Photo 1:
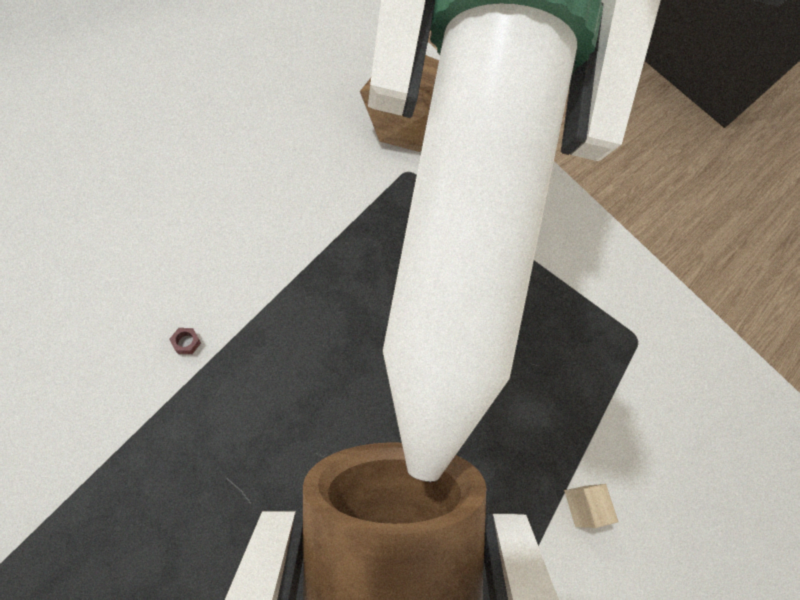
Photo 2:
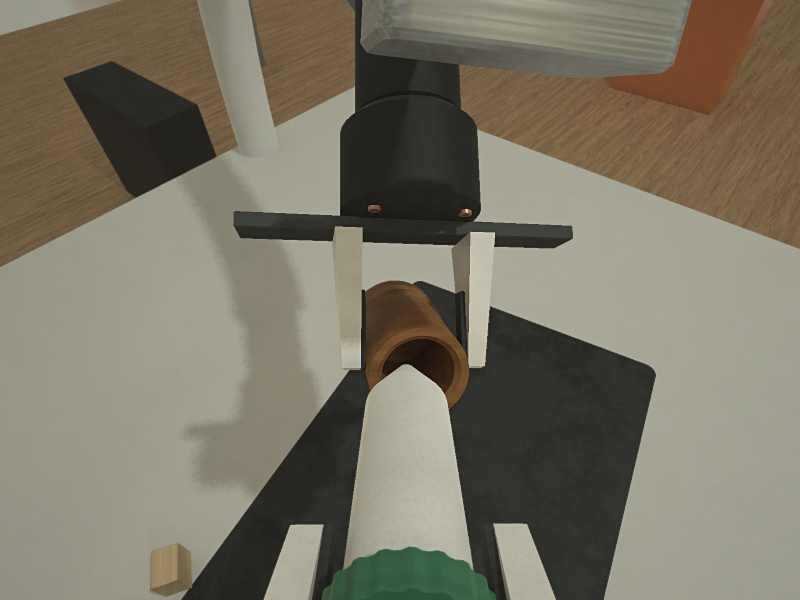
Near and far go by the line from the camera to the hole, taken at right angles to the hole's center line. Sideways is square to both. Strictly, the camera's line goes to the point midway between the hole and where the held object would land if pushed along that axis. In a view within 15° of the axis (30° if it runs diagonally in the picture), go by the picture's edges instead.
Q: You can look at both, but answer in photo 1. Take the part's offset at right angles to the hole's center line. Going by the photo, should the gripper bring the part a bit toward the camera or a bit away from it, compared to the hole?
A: A bit away from the camera, 3 mm.
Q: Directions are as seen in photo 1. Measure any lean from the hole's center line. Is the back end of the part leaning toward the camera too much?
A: No
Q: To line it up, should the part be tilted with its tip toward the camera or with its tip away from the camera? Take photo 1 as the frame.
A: Tilt it 4.5° with its tip away from the camera.
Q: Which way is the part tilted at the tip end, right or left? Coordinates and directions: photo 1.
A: Left
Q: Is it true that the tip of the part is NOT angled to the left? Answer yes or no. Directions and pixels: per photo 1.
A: no
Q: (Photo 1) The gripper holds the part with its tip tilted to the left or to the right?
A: The tip is tilted to the left.
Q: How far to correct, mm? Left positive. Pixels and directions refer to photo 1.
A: 6 mm
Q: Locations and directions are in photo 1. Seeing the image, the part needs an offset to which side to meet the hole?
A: The left
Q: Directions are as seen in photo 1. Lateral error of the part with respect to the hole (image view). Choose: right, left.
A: Right
